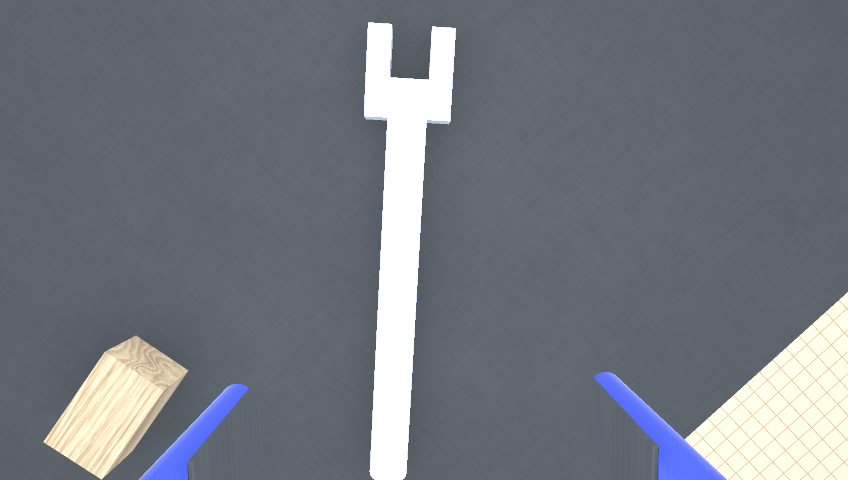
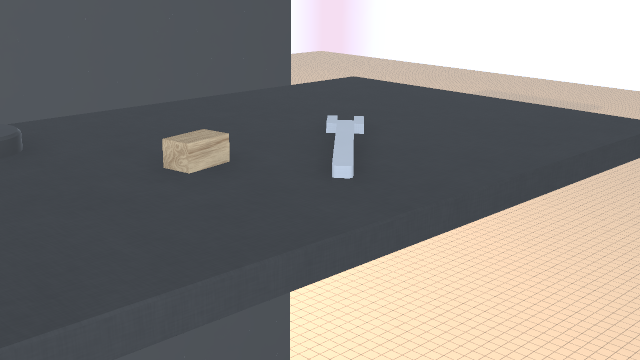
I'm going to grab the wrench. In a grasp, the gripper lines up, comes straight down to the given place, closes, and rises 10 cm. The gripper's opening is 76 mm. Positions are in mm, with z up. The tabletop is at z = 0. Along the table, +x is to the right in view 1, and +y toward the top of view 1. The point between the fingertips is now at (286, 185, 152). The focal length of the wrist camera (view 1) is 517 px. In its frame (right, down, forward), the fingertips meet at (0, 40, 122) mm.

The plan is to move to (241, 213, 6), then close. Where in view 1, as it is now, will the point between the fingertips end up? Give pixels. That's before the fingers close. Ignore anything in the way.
(331, 235)

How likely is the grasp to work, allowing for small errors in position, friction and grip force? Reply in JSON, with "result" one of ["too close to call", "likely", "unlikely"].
{"result": "unlikely"}

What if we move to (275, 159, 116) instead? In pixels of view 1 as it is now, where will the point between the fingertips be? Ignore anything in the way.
(385, 440)

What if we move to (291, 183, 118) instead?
(437, 369)

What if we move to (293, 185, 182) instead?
(463, 479)

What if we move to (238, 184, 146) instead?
(231, 405)
